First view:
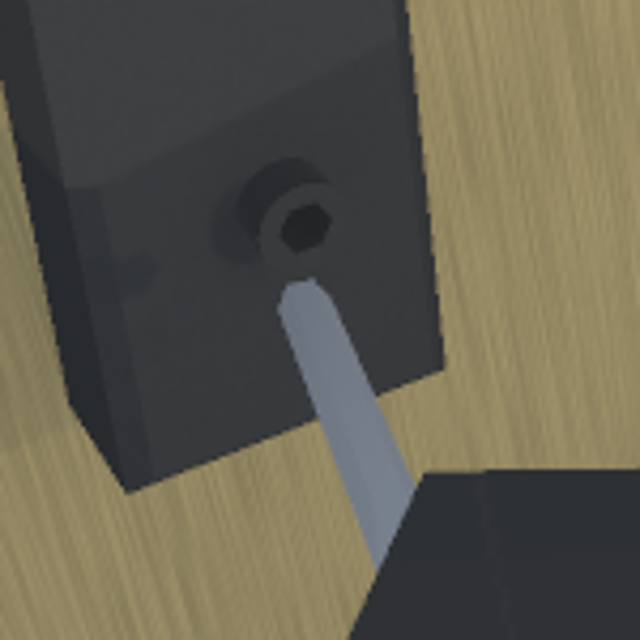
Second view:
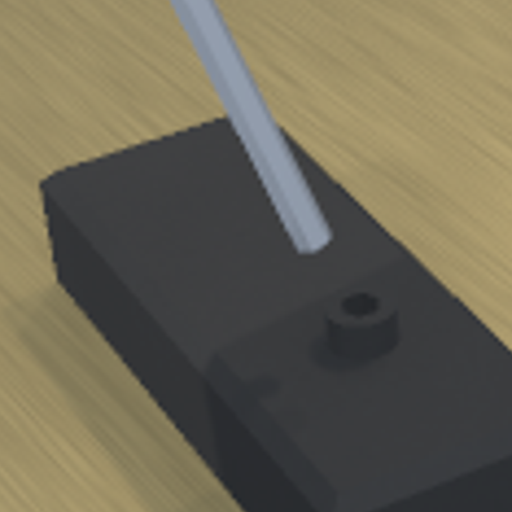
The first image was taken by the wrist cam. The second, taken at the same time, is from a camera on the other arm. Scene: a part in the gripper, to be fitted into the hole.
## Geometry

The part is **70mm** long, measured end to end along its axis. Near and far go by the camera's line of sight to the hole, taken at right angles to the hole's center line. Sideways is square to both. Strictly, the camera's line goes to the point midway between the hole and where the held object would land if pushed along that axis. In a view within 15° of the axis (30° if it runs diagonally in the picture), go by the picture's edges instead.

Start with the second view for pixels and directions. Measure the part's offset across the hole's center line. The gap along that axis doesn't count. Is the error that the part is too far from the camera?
No
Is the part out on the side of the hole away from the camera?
No
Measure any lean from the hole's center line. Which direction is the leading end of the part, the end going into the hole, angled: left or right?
right
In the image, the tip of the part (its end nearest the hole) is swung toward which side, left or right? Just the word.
right
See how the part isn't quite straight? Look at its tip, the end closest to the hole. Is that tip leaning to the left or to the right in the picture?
Right
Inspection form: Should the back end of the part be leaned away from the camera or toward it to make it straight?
The back end should be leaned 9° toward the camera.
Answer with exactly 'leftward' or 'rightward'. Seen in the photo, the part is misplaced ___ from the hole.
leftward
